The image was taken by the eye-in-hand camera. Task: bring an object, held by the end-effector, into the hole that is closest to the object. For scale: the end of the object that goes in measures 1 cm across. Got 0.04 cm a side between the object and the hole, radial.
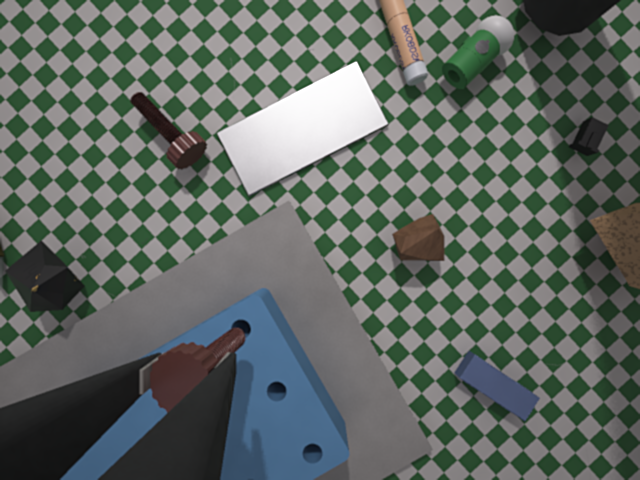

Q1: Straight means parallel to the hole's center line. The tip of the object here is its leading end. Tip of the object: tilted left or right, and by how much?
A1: Right by 10.2°
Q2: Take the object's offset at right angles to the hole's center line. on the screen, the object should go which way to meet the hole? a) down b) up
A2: a
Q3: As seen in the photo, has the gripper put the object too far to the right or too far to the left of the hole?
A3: It has put it too far to the right.
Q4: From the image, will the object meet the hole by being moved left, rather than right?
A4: Yes
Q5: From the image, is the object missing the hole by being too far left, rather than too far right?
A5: No
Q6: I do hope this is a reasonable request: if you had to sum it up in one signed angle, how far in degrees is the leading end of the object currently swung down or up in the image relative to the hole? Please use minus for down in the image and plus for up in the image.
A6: +3.9°
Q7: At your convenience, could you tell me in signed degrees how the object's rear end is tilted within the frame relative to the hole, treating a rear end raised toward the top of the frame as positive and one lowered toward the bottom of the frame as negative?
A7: -3.9°
